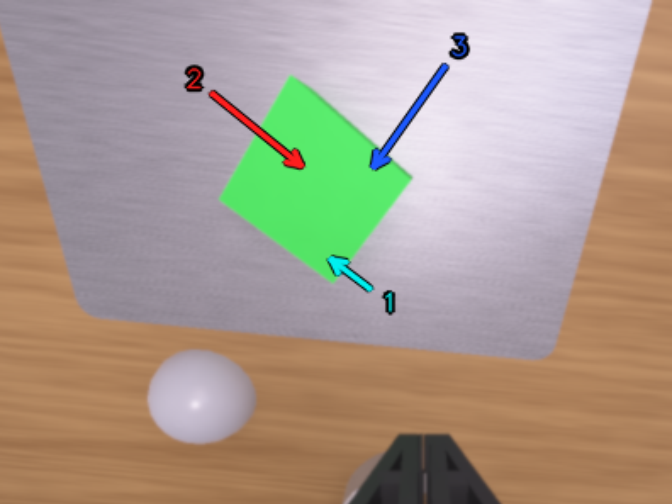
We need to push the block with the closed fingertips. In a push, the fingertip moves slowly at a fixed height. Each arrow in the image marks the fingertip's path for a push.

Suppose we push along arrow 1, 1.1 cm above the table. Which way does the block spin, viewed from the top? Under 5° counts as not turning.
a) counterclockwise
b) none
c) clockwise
c
